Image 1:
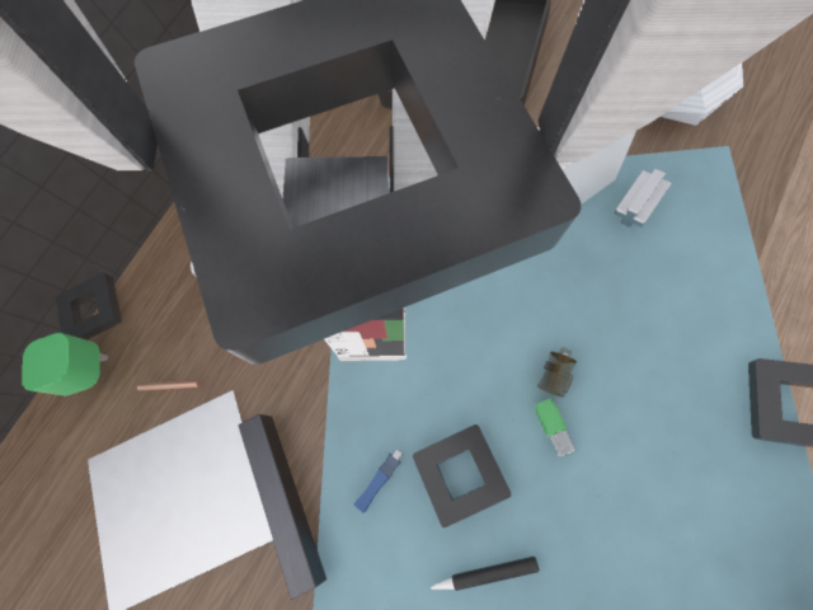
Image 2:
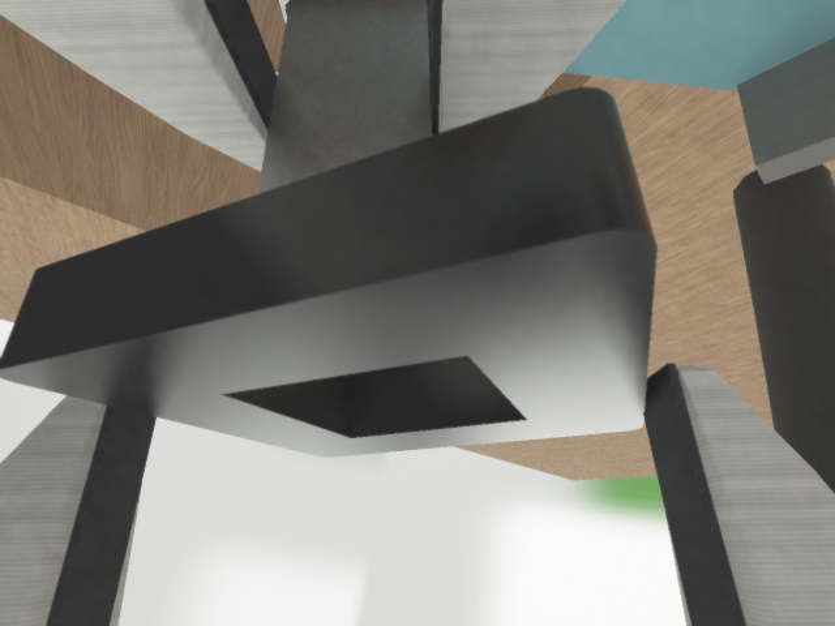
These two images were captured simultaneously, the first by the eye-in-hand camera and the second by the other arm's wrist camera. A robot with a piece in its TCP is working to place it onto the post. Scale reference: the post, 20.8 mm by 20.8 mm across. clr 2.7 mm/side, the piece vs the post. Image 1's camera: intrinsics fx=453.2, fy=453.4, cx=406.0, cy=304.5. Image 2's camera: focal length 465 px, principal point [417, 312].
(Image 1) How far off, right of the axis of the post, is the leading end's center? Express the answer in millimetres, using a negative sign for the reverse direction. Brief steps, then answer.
Leading end at [352, 168], post at [334, 202]
Gap along the axis ≈ 11.4 mm
Pushed straight on, it lands at [359, 202]
Its miss has a component of 24.1 px right
Scale that way ≈ 5.06 px/mm
Offset = 24.1 / 5.06 = 4.8 mm
So: +4.8
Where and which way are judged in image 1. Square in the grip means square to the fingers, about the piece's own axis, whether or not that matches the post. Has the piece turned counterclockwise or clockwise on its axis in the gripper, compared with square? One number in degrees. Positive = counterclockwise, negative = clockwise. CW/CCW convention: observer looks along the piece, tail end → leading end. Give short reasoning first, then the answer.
Across its leading end, its midline runs from [201, 221] to [492, 118]
Square in the fingers, that would run from [197, 170] to [507, 165]
So it's rolled about 21° counterclockwise
So: +21
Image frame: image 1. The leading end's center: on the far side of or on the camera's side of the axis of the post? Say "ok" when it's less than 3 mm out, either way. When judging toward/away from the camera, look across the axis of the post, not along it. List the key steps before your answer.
Image 1: leading end at [352, 168], post at [334, 202]
Image 2: leading end at [393, 326], post at [357, 250]
Let g be the gap along the axis, d the offset away from image 1's camera, and s the offset to the right in image 1
s ≈ 4.8 mm
In image 1 it looks 4.7 mm out along the axis: 0.52 g + 0.85 d - 0.04 s = 4.7
In image 2 it looks 9.1 mm out along the axis: 0.84 g - 0.5 d - 0.22 s = 9.1
Solving: g = 11.4 mm, d = -1.2 mm
So: ok
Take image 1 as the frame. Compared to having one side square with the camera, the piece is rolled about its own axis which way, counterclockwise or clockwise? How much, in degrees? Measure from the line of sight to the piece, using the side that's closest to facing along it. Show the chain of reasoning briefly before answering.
Across its leading end, its midline runs from [201, 221] to [492, 118]
Square to the camera, that would run from [196, 197] to [502, 140]
So it's rolled about 10° counterclockwise
So: Counterclockwise, 10°
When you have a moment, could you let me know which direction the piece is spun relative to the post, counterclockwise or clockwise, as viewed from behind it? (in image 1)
Counterclockwise
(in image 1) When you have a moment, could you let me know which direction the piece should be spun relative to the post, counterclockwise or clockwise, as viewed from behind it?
Clockwise
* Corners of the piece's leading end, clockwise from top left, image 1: [164, 100], [433, 13], [564, 244], [247, 370]
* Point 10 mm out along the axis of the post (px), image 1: [325, 172]
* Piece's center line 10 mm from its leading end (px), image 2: [392, 404]
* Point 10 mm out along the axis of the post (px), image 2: [354, 317]
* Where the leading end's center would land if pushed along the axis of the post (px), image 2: [393, 249]
